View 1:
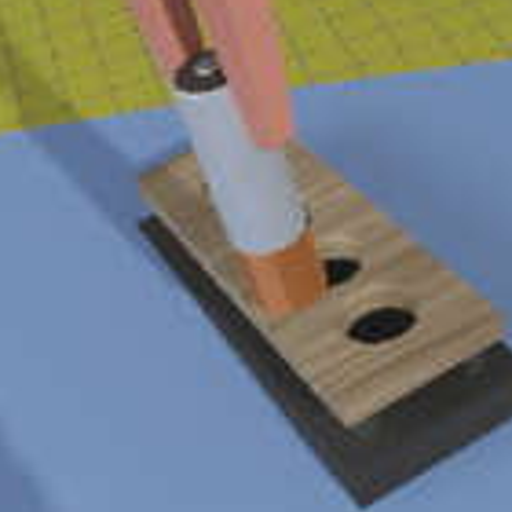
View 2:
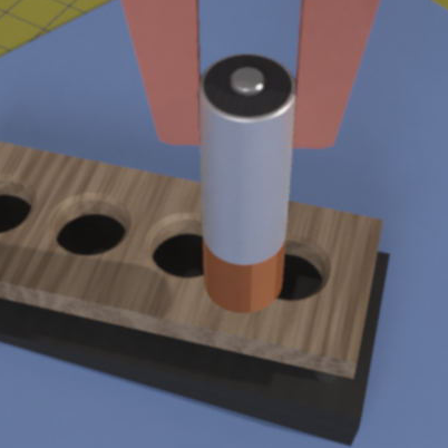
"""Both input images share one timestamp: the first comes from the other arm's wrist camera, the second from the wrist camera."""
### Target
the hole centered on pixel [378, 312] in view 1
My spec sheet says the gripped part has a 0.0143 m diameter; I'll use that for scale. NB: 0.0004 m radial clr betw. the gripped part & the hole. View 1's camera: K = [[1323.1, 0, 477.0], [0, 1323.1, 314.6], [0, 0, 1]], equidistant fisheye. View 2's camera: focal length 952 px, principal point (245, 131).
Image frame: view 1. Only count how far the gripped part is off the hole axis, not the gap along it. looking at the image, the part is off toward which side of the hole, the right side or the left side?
the left side

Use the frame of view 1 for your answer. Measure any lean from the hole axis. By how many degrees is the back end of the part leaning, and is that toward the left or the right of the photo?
2.8°, toward the left.

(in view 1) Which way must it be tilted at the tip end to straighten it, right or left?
left

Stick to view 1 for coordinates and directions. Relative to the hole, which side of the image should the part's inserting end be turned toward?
Left
